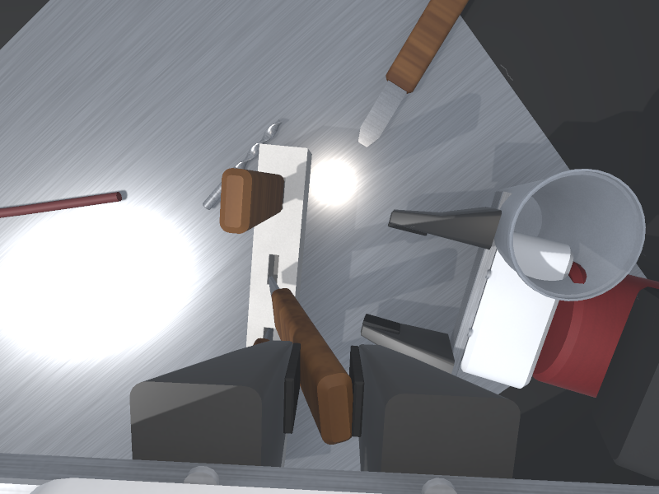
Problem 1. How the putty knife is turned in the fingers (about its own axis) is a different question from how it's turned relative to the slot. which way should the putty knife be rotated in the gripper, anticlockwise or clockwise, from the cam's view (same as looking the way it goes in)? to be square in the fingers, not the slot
clockwise

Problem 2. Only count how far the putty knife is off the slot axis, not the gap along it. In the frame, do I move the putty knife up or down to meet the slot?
up

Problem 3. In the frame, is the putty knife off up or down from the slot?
down

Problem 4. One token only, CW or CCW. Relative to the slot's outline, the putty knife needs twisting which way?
CW

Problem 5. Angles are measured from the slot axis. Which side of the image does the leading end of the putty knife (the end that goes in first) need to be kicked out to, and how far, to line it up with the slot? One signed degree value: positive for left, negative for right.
-17°
